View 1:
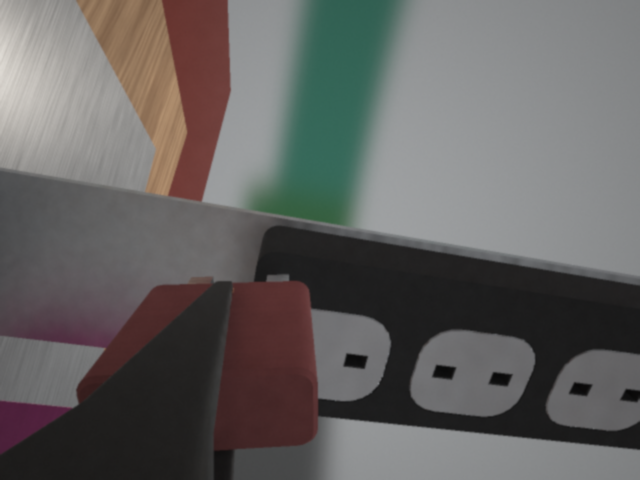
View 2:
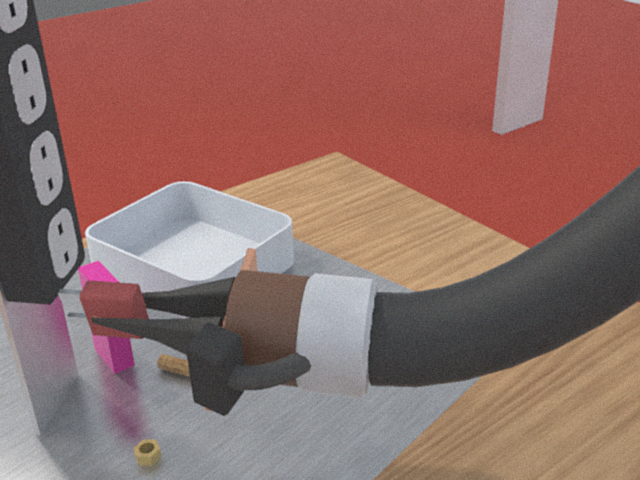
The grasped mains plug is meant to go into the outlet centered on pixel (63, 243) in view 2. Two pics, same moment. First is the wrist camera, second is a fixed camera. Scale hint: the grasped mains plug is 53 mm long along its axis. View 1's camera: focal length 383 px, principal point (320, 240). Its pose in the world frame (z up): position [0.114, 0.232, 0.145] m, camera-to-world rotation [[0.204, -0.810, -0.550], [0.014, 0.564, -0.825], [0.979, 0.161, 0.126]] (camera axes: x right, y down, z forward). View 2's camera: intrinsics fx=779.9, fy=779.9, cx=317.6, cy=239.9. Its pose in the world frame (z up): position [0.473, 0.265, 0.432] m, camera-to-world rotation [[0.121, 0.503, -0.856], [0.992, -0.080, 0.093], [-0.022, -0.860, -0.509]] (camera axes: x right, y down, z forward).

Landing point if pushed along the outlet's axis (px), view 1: (243, 272)
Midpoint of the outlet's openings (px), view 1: (324, 357)
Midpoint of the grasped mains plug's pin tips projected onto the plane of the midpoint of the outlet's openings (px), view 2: (54, 305)
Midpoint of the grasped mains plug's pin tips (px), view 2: (64, 306)
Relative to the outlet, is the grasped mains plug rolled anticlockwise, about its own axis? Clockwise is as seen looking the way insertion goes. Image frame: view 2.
Yes
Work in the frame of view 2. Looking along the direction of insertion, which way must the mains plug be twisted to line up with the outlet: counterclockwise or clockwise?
clockwise
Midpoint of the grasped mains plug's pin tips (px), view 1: (241, 281)
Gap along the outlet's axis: 6.6 mm
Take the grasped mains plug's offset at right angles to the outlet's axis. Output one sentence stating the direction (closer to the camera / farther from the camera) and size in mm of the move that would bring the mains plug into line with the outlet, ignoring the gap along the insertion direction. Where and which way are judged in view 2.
Move it 4.5 mm farther from the camera.
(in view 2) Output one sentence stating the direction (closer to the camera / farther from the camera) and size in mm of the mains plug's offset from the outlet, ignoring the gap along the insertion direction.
The mains plug is 4.5 mm closer to the camera.
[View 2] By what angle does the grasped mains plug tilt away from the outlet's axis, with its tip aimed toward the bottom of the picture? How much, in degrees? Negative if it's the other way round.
0
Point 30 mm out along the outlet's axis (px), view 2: (106, 246)
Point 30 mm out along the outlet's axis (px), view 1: (333, 425)
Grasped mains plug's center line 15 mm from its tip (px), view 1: (233, 305)
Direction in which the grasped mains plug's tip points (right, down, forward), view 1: [-0.07, -0.32, 0.94]
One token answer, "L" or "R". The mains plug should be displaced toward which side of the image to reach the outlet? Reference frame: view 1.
R
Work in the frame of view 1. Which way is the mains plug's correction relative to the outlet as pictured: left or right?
Right
